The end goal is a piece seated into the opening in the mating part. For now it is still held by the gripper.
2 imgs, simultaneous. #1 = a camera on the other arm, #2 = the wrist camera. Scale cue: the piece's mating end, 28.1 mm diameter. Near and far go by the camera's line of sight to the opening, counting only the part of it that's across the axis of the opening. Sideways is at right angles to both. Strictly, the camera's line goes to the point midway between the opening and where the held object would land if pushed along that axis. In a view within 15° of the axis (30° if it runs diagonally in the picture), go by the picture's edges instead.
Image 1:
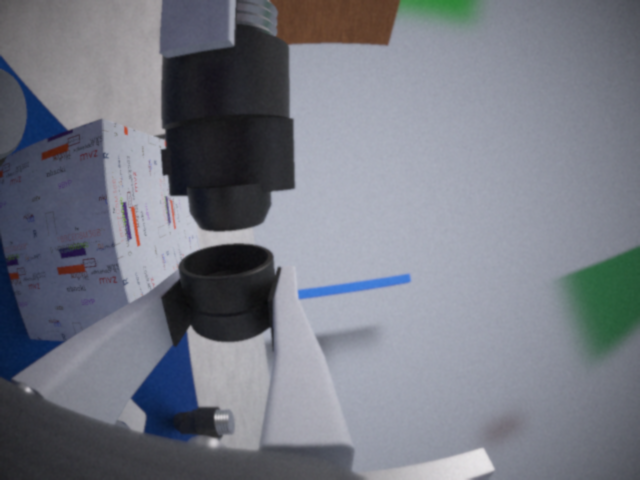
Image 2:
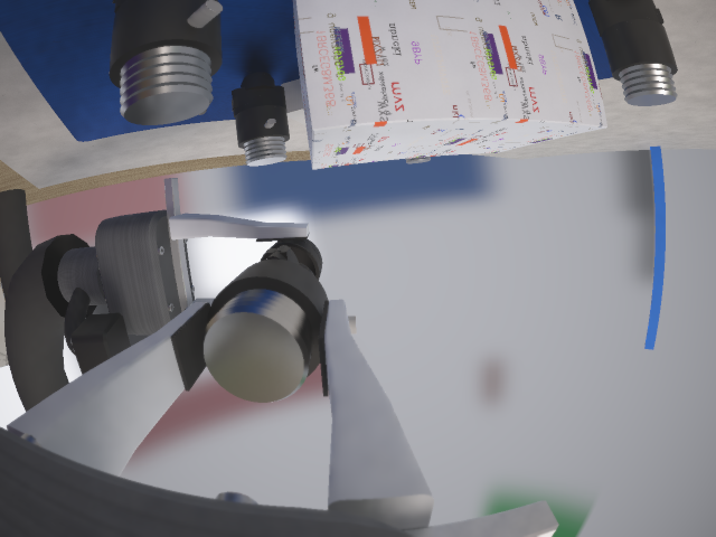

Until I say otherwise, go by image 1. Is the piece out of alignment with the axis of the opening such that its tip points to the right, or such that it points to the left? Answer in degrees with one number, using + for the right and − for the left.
0

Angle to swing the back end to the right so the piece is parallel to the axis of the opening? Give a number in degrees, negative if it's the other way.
0

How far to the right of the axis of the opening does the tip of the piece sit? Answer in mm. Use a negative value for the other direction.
3.4

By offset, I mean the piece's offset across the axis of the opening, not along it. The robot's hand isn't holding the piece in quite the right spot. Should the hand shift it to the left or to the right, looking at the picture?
It should shift it to the left.

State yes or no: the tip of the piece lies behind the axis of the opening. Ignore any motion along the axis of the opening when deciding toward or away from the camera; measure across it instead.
Yes

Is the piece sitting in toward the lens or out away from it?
out
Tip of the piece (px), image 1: [231, 222]
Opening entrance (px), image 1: [225, 258]
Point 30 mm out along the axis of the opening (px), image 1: [217, 169]
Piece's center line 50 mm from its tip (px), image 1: [225, 74]
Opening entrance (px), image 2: [288, 273]
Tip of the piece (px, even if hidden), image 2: [291, 284]
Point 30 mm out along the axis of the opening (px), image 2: [276, 292]
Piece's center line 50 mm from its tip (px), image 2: [268, 327]
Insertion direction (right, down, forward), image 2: [-0.03, -0.26, 0.97]
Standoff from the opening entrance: 11.6 mm
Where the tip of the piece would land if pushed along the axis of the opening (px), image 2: [294, 278]
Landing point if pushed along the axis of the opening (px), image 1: [234, 254]
